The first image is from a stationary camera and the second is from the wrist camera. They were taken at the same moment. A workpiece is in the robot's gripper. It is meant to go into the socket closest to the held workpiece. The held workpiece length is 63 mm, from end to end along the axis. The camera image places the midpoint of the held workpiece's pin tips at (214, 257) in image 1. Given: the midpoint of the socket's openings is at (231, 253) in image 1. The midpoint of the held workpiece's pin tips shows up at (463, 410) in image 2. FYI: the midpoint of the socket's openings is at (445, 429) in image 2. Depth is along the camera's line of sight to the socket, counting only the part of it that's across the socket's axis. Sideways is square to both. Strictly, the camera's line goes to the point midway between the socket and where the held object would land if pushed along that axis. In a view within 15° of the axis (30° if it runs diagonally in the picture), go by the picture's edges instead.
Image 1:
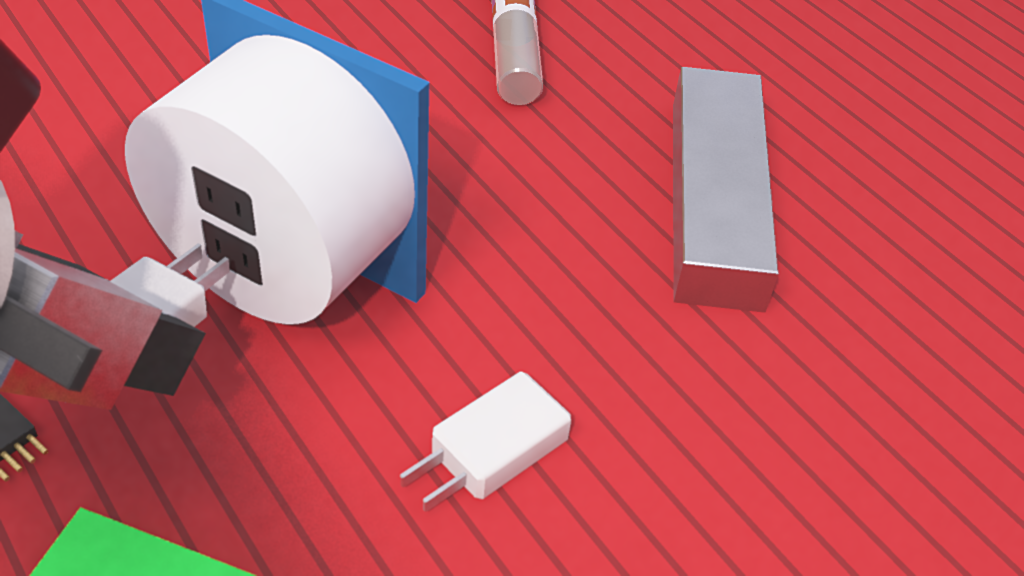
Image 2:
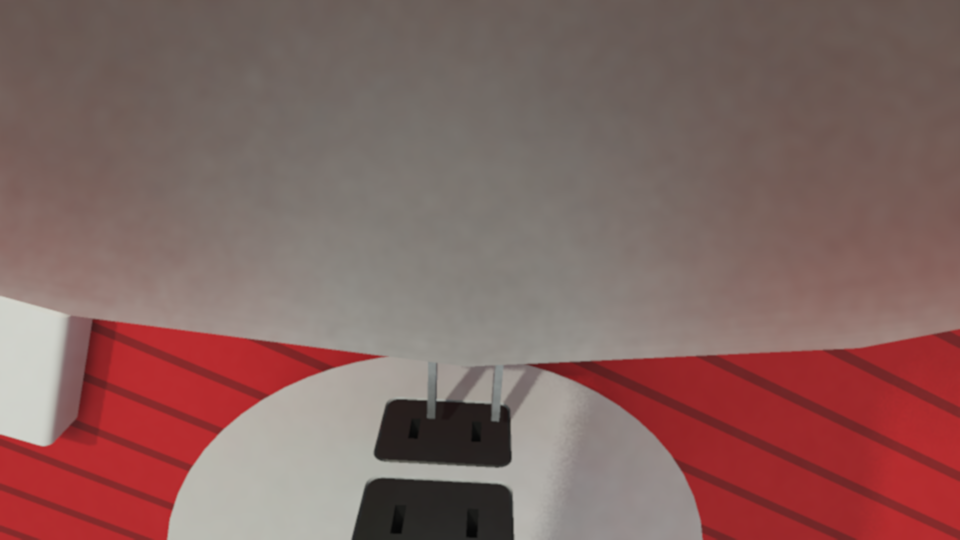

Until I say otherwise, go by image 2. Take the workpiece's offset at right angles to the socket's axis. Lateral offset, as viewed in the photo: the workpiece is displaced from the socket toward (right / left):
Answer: Right

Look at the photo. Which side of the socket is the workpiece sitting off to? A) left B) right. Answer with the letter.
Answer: B

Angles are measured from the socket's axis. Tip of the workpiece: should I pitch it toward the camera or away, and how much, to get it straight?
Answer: Toward, 5°

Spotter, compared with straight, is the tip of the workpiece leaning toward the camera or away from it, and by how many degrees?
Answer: Away from the camera, 5°

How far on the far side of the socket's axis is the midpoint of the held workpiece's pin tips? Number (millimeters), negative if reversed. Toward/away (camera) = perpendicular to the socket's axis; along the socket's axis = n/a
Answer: -0.4
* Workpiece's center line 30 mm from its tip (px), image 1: (155, 302)
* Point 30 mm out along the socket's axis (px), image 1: (174, 303)
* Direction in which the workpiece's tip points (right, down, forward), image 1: [0.51, -0.54, 0.67]
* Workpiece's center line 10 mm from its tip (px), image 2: (465, 370)
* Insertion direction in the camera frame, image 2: [-0.05, 0.91, 0.40]
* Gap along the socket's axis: 5.2 mm
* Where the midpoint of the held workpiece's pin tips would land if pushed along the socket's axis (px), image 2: (462, 431)
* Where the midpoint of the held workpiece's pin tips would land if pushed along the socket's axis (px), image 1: (224, 248)
